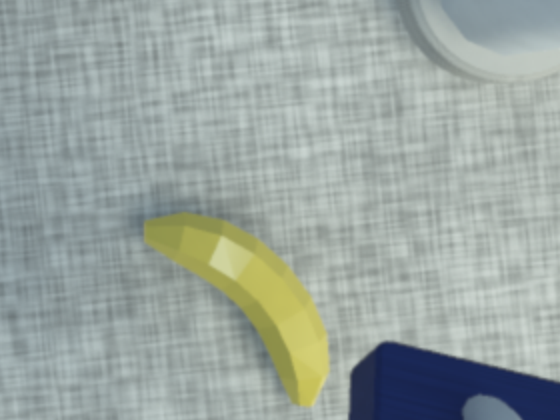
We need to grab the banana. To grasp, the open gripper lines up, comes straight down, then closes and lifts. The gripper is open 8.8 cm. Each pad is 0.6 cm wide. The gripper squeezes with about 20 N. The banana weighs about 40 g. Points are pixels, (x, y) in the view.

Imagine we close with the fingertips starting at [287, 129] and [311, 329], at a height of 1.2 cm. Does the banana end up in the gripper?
No.
